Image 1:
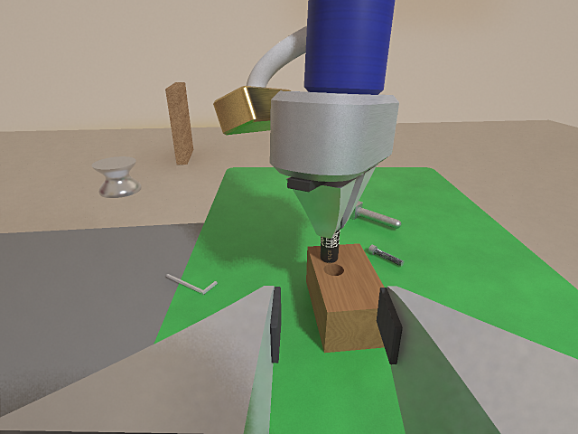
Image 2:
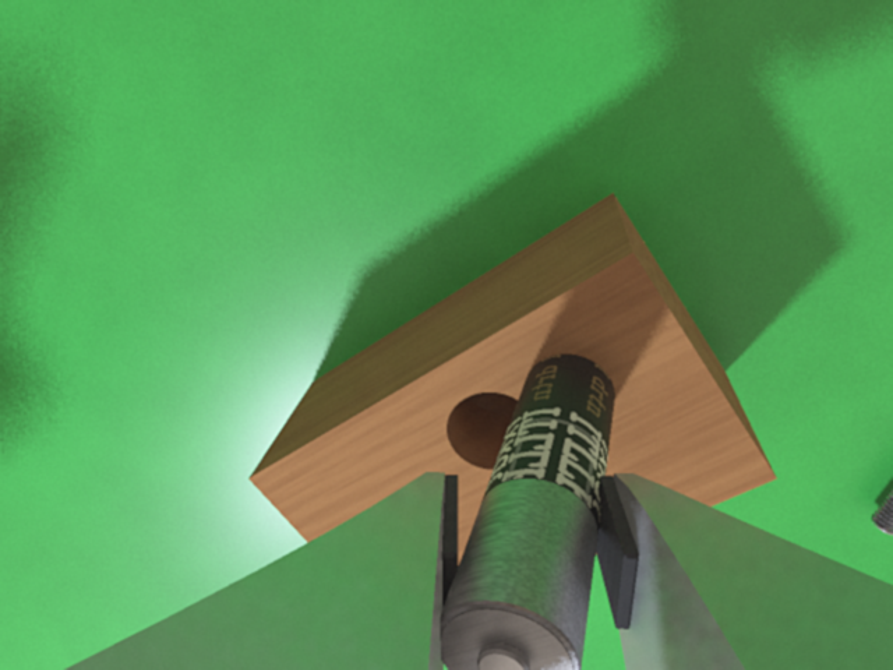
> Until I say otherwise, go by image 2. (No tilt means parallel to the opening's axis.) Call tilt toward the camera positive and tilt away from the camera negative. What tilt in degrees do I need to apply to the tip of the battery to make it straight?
-2.0°
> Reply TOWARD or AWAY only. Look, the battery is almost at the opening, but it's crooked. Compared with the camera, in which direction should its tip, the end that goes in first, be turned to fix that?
AWAY
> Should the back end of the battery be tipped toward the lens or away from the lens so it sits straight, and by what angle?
Toward the lens, 2.0°
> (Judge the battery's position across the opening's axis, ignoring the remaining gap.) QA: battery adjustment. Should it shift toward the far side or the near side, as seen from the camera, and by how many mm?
Far side, 9.2 mm
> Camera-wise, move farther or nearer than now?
Farther
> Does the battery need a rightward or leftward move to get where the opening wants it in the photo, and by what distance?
Leftward, 12.1 mm
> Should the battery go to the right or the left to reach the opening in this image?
The left
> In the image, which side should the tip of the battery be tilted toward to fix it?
Left
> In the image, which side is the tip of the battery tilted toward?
Right
